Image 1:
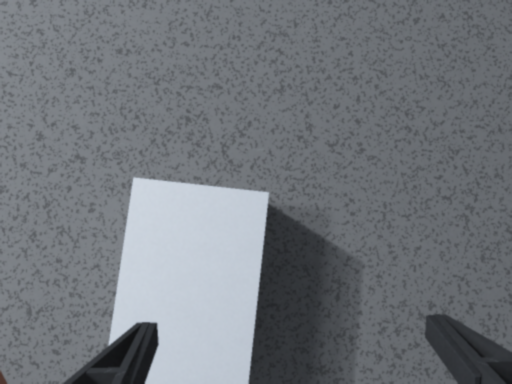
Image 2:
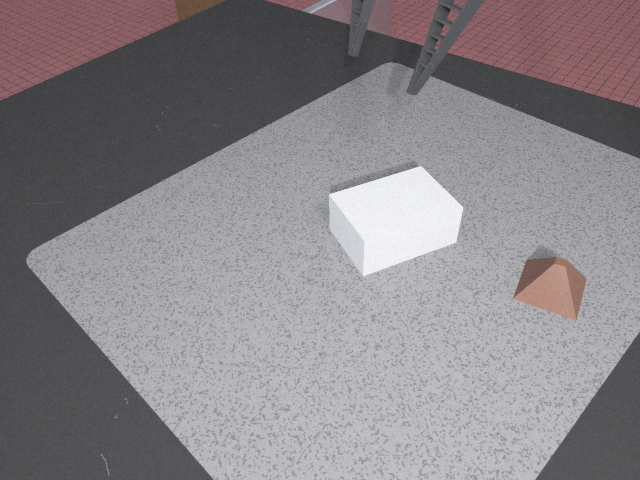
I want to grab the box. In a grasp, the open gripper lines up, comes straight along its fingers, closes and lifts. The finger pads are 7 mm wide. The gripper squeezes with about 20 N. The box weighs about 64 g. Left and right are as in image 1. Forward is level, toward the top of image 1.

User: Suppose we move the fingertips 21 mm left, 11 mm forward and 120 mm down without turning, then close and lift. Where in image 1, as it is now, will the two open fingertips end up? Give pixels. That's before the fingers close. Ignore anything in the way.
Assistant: (162, 275) and (300, 271)

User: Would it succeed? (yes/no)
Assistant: no

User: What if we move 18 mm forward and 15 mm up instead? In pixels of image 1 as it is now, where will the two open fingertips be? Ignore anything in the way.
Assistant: (148, 265) and (443, 258)

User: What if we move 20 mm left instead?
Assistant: (83, 333) and (350, 325)

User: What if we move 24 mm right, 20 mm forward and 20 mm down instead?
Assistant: (248, 256) and (474, 251)

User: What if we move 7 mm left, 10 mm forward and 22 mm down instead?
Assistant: (149, 287) and (374, 282)

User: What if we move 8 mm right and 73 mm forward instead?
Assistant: (193, 70) and (440, 65)
